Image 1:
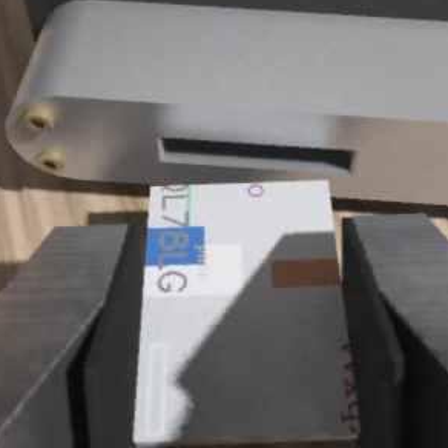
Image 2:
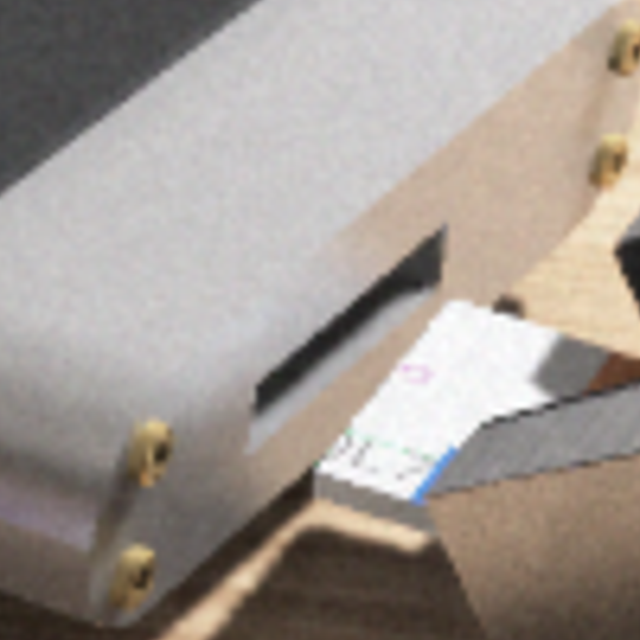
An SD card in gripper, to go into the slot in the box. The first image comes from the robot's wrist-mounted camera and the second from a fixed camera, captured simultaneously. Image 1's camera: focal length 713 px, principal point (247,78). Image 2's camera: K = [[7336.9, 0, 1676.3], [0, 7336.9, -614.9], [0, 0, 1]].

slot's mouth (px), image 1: (257,156)
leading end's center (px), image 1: (239,186)
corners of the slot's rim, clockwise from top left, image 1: (161,139), (354,152), (350,172), (163,159)
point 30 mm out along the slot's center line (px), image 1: (241,376)
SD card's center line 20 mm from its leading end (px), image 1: (243,330)
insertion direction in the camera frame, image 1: [0.07, -0.72, 0.69]
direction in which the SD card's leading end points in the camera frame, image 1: [-0.03, -0.74, 0.67]
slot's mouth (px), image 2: (350,335)
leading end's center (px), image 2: (381,395)
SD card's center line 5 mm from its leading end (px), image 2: (452,417)
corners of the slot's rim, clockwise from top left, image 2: (260,386), (445,229), (436,286), (251,446)
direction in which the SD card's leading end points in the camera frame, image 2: [-0.95, -0.28, 0.11]
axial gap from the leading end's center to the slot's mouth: 3.7 mm
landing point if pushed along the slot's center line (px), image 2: (331,377)
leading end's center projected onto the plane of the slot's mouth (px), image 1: (241,165)
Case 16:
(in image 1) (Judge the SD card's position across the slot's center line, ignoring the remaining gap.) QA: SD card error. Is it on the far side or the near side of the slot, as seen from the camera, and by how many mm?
Far side, 2.3 mm
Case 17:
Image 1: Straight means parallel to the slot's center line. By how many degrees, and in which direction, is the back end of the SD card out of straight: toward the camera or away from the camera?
2°, away from the camera
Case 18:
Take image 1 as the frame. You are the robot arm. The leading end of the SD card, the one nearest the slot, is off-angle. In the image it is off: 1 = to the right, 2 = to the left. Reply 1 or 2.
2
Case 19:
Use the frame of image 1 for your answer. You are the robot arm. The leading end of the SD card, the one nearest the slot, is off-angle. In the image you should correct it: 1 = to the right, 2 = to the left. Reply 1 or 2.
1
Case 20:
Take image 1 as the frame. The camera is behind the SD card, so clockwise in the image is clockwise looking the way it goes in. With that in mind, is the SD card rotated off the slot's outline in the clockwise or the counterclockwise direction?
It's rotated off in the counterclockwise direction.
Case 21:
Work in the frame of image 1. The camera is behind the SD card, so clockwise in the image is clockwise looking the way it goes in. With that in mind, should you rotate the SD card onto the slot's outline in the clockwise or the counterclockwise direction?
Rotate it in the clockwise direction.
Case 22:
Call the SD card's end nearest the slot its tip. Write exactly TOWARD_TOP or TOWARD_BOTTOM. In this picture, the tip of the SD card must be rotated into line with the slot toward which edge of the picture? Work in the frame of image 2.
TOWARD_TOP
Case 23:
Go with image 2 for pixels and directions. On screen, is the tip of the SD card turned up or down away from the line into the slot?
down
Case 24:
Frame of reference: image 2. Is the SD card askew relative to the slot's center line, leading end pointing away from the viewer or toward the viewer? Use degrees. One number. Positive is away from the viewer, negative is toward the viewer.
-6
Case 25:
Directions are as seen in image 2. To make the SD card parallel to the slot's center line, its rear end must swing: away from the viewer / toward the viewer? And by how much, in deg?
6° toward
